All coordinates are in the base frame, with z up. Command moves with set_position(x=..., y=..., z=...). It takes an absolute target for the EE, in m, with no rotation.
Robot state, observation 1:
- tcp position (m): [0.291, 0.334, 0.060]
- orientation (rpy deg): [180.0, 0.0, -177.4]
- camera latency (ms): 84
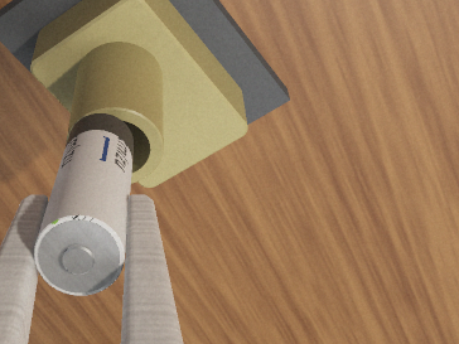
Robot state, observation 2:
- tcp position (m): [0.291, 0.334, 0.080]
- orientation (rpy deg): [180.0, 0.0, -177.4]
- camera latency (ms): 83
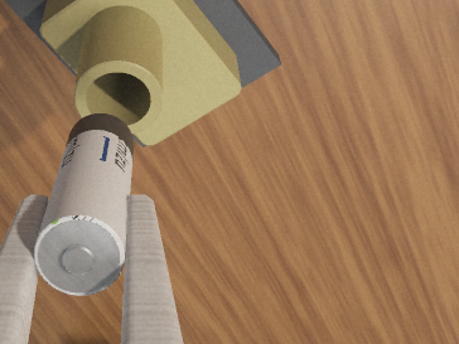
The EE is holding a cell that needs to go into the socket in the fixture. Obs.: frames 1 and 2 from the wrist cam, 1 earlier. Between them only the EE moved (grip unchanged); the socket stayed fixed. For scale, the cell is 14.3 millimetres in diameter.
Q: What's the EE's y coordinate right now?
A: 0.334 m

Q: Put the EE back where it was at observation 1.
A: set_position(x=0.291, y=0.334, z=0.060)
